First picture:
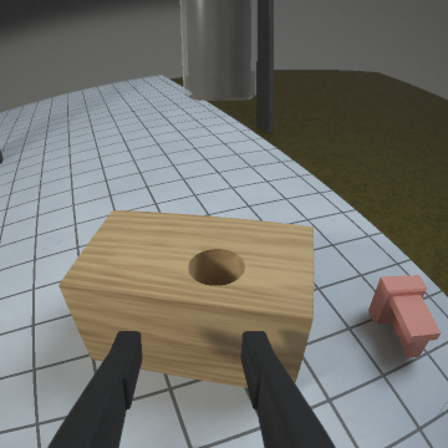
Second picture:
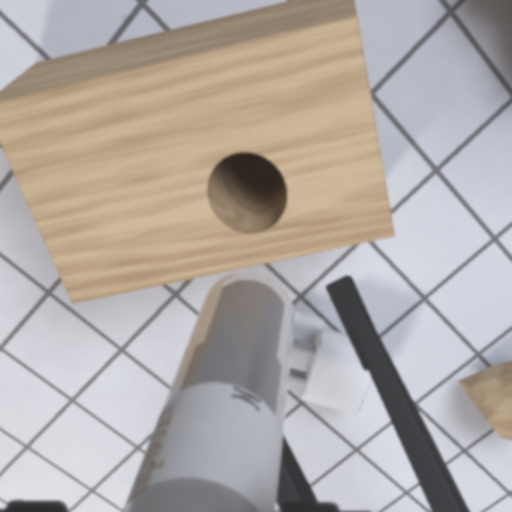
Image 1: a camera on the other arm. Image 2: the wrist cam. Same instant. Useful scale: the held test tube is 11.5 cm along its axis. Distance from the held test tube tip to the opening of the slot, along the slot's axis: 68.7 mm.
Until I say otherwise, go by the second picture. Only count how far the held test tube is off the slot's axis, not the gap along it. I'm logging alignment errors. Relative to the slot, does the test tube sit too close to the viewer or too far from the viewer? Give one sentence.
It sits too far from the viewer.
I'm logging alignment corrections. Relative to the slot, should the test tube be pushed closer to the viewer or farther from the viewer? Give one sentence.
It should be pushed closer to the viewer.
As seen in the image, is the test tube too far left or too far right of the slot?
Too far right
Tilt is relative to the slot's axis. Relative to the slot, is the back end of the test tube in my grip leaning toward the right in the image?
No
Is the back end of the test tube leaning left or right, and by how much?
Left, 2°
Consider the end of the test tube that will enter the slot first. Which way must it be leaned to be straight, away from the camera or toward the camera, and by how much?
Toward the camera, 5°
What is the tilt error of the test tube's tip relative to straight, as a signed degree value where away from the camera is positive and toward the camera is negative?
+5°
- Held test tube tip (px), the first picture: (219, 96)
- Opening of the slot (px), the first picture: (216, 266)
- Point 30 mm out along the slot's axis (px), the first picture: (214, 200)
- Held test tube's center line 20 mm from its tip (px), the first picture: (219, 28)
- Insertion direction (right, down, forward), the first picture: [0.07, 0.70, 0.71]
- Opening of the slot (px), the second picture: (247, 193)
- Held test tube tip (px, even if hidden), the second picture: (249, 315)
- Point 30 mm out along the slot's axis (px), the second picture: (239, 233)
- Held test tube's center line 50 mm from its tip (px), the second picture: (224, 420)
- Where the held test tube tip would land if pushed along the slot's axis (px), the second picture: (266, 207)
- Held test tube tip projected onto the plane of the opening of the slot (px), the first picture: (224, 275)
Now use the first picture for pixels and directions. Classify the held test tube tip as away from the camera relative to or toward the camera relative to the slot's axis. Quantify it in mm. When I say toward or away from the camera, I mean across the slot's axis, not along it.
Toward, 5 mm
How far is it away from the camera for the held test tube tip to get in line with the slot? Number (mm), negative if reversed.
5
